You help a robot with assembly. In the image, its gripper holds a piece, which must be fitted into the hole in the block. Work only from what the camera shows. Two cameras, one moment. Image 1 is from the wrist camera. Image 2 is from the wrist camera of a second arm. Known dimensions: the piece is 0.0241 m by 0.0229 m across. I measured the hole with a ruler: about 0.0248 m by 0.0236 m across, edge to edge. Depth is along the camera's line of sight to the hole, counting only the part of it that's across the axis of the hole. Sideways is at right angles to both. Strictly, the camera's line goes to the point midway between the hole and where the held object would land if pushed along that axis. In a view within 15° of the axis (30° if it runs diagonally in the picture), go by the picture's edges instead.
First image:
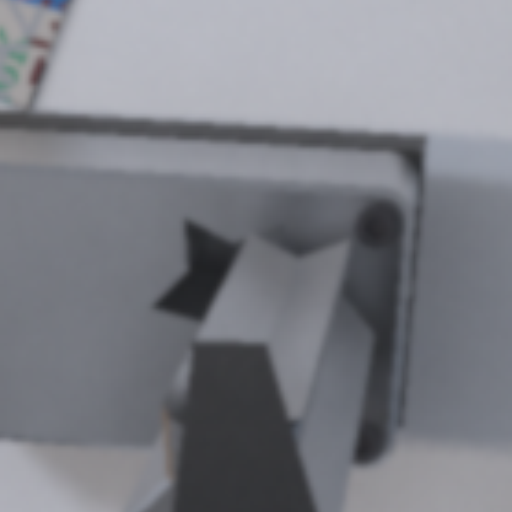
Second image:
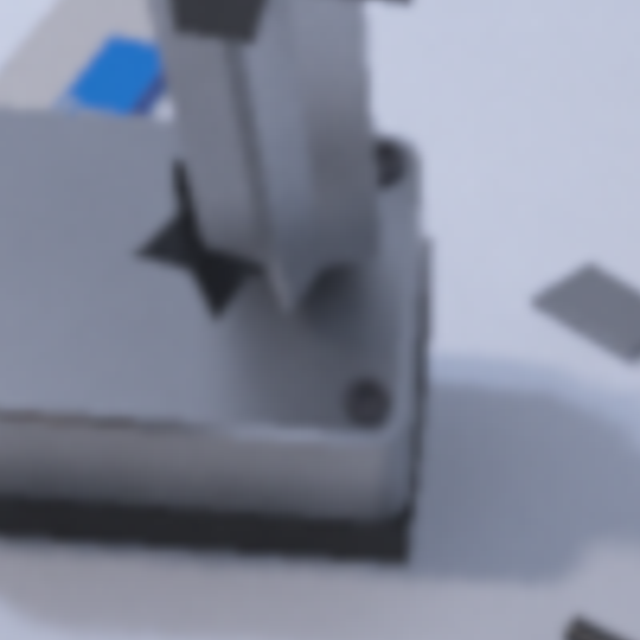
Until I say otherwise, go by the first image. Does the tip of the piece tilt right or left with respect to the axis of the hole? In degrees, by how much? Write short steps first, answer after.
Tip at (296, 302)
30 mm back along its center line: (277, 357)
If it were straight, that would be at (277, 357)
The difference has a component of 0.0 px right
At about 7.39 px/mm, that's 0.0 / 7.39 = 0.0 mm
Its tail end leans asin(0.0 / 30) = 0° that way
So: 0°
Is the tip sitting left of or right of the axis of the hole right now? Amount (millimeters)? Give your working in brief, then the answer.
Tip at (296, 302), hole at (230, 288)
Gap along the axis ≈ 4.2 mm
Pushed straight in, it lands at (298, 295)
Its miss has a component of 65.6 px right
Scale that way ≈ 6.53 px/mm
Offset = 65.6 / 6.53 = 10.0 mm
So: right, 10.0 mm
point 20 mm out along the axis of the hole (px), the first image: (213, 322)
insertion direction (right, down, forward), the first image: [0.15, -0.33, 0.93]
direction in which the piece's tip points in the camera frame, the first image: [0.15, -0.33, 0.93]
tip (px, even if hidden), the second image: (296, 226)
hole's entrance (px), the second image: (222, 233)
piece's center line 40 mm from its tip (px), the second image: (271, 59)
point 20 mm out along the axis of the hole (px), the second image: (206, 158)
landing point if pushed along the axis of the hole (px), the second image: (298, 241)
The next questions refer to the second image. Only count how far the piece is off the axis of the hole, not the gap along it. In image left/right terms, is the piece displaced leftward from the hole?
No
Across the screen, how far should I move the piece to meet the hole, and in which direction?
10.1 mm to the left
